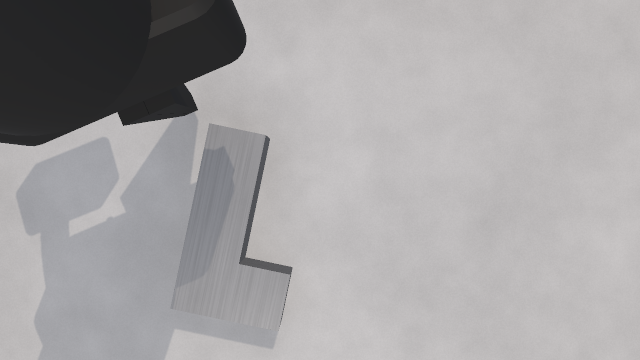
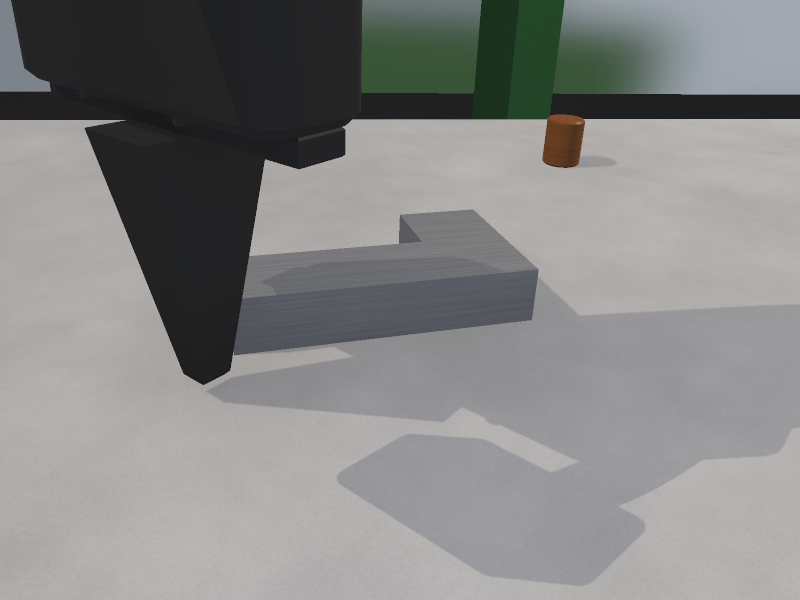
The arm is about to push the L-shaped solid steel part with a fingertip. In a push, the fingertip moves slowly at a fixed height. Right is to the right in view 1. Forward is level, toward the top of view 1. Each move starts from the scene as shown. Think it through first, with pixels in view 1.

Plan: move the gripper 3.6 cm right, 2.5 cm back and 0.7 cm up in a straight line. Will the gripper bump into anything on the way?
Path of the gripper's tip: (188, 105) to (252, 150)
Height above the table: 0.5 cm to 1.2 cm
After 1.2 cm, a finger hits the L-shaped solid steel part at (209, 123).
Answer: Yes

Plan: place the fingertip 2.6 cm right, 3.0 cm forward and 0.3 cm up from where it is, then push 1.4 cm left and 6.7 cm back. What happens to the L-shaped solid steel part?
Center of mass: (230, 235)
Path: (235, 48) to (209, 171)
Looking along the push, its line passes 1.8 cm right of the center of mass.
Pushing on the right turns it counterclockwise.
Answer: It slides, and turns counterclockwise by about 10° (seen from above).

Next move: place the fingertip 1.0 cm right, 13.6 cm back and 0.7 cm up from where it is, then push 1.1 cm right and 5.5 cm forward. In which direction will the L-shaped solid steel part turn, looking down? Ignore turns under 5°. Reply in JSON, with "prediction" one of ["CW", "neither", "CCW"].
Center of mass: (230, 235)
Path: (202, 359) to (224, 256)
Looking along the push, its line passes 0.1 cm left of the center of mass.
That leaves almost no lever to turn it.
Answer: {"prediction": "neither"}
